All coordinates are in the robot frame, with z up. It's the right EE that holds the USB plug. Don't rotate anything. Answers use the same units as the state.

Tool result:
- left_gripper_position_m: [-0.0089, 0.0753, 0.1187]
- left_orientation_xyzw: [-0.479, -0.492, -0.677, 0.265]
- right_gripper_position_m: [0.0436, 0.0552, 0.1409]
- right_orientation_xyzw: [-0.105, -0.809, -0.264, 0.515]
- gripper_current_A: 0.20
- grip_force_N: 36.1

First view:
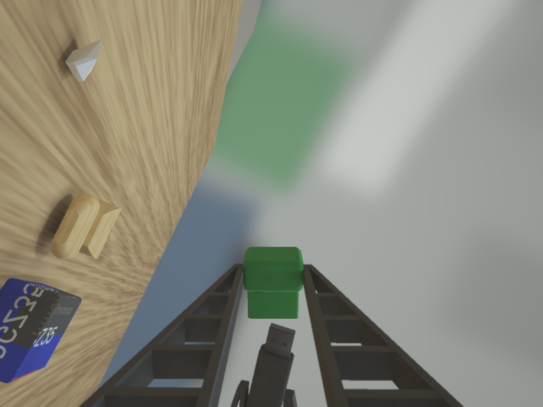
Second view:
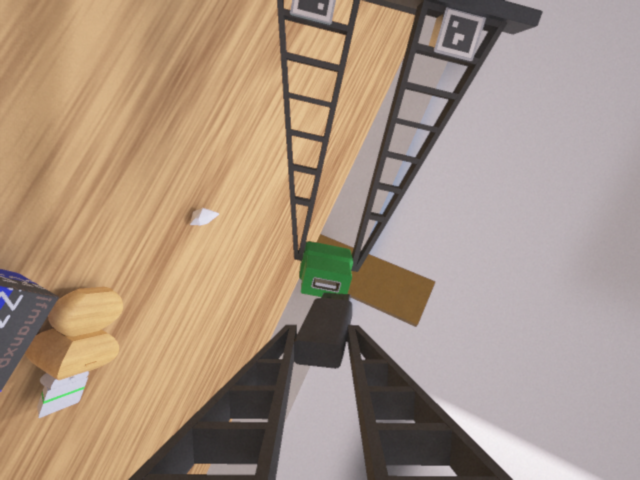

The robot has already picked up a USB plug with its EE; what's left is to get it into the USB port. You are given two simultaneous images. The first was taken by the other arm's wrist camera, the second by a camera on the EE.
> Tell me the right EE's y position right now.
0.0552
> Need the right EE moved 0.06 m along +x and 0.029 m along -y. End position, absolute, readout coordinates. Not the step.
[0.1036, 0.0262, 0.1409]
